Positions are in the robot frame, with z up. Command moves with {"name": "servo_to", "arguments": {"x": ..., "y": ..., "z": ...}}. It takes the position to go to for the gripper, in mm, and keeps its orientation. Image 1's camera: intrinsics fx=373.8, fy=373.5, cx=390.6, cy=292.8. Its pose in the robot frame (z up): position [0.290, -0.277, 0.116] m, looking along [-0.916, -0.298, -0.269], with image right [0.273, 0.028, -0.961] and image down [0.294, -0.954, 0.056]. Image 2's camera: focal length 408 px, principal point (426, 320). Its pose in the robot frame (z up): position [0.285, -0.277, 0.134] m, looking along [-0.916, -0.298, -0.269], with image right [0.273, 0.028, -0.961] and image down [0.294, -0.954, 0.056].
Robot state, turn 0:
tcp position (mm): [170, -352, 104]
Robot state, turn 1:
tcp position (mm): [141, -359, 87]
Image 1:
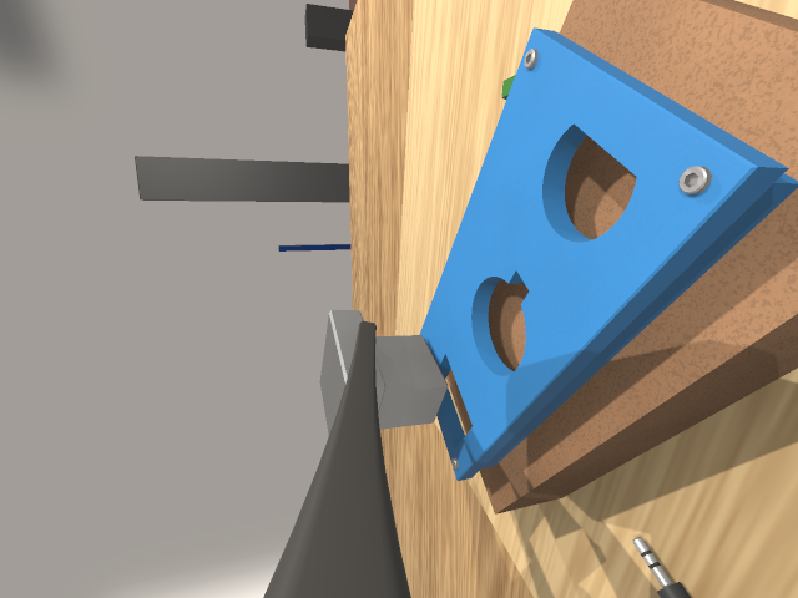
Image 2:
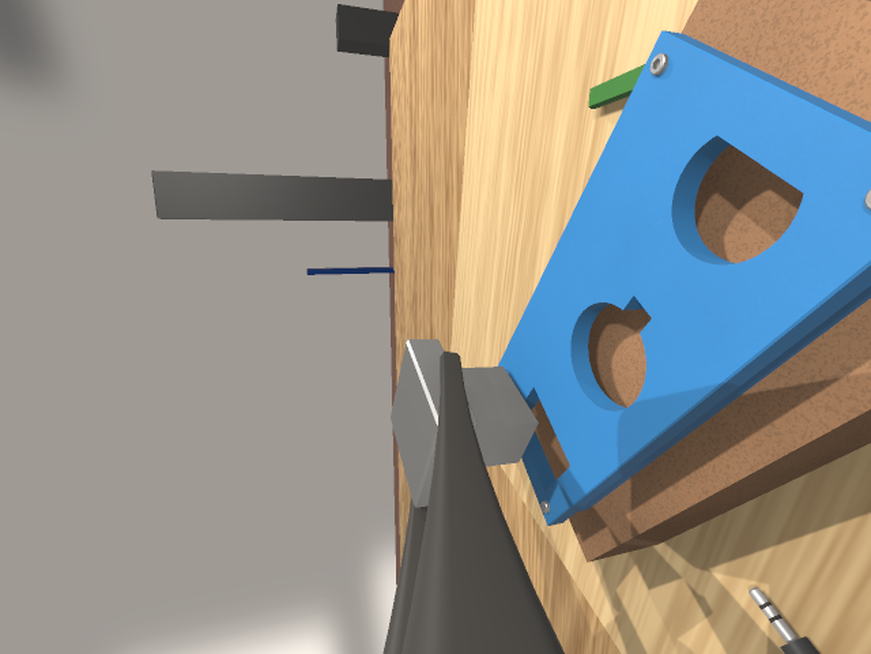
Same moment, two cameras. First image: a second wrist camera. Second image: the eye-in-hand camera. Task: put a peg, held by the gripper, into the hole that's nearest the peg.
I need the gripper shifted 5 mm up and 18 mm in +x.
{"name": "servo_to", "arguments": {"x": 159, "y": -359, "z": 92}}

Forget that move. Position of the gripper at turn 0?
[170, -352, 104]

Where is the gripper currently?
[141, -359, 87]
